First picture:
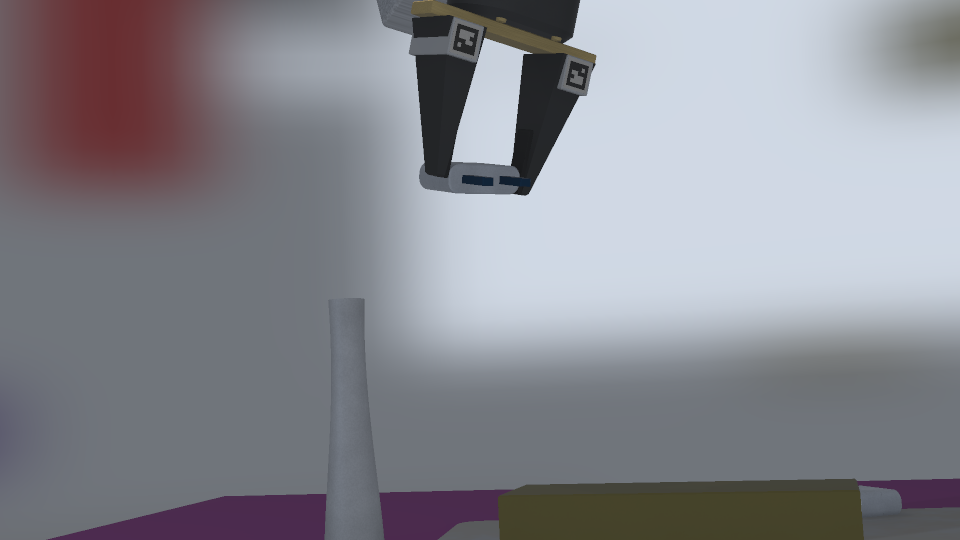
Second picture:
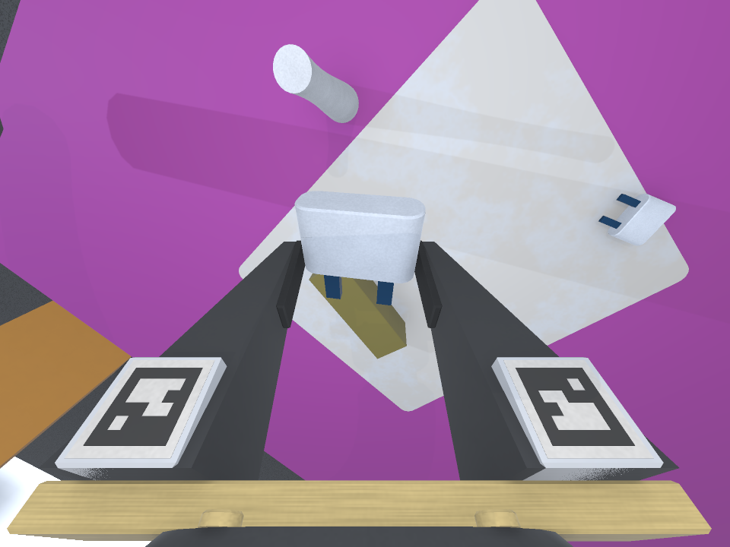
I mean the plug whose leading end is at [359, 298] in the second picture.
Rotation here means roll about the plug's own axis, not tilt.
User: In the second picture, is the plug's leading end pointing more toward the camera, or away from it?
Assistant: Away

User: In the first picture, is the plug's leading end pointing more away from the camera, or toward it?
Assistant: Toward

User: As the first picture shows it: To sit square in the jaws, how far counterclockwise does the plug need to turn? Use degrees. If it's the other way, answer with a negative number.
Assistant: -9.4

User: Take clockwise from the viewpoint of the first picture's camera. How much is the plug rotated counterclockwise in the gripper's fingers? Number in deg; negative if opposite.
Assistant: 9.4
